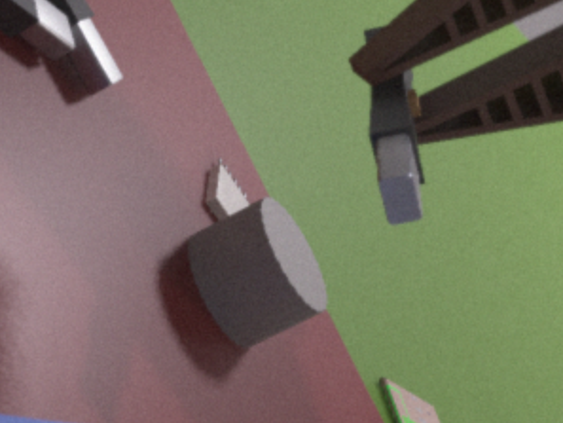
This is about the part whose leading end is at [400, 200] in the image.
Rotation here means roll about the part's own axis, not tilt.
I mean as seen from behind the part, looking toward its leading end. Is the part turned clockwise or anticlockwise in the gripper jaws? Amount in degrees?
anticlockwise, 7°
